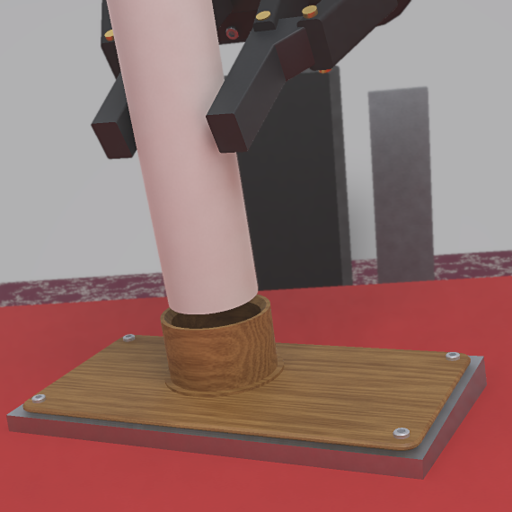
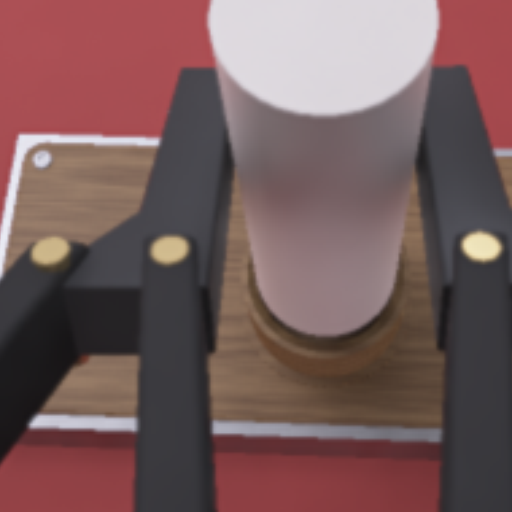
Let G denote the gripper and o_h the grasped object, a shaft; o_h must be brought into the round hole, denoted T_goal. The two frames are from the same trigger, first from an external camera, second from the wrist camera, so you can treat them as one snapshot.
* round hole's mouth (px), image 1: (215, 310)
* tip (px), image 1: (213, 296)
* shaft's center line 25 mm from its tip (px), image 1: (199, 222)
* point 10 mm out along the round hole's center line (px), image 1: (210, 280)
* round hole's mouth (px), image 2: (325, 272)
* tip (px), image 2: (325, 266)
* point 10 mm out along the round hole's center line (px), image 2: (325, 258)
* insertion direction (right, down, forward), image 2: [0.00, 0.45, 0.89]
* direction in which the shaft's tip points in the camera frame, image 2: [0.00, 0.50, 0.86]
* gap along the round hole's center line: 5 mm
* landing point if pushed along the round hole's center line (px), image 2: (325, 272)
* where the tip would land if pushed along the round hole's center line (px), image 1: (215, 310)
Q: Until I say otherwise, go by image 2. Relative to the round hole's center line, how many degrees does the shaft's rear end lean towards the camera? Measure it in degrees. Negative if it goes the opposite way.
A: -3
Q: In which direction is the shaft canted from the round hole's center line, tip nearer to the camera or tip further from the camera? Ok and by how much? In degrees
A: 3° nearer
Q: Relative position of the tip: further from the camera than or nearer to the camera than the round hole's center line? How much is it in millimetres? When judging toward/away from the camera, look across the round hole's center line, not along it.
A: 0 mm
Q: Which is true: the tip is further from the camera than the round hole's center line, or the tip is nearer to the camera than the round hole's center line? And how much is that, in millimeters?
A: 0 mm
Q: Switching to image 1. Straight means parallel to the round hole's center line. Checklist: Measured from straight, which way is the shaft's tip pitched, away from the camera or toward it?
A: The tip is pitched 3° away from the camera.
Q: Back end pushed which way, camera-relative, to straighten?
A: Away from the camera.
